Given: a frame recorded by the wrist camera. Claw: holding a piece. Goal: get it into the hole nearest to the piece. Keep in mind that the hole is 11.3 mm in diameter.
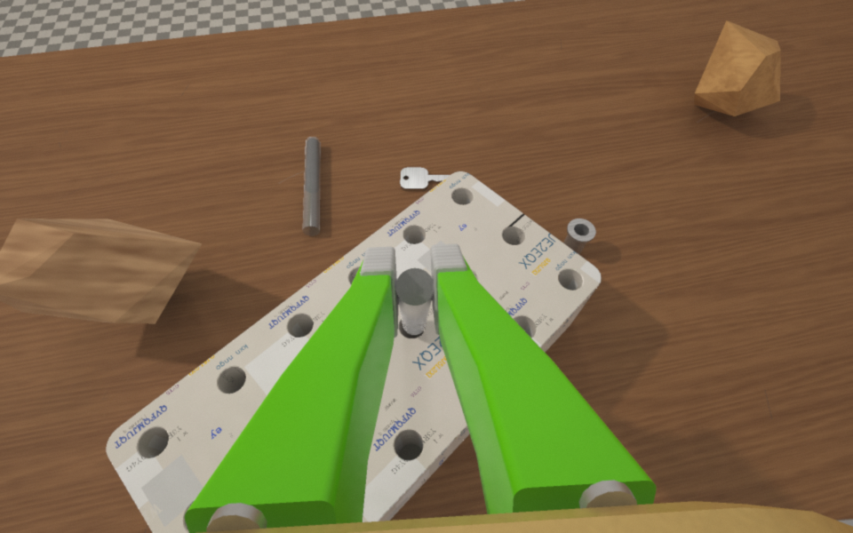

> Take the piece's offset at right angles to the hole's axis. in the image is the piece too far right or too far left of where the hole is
too far right
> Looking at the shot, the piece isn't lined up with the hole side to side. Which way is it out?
Right
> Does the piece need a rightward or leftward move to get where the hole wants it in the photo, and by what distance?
Leftward, 1 mm
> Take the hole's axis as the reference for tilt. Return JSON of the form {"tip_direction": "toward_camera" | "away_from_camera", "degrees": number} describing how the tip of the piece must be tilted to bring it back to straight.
{"tip_direction": "toward_camera", "degrees": 16.1}
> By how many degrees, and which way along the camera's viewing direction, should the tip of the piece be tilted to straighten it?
16.1° toward the camera
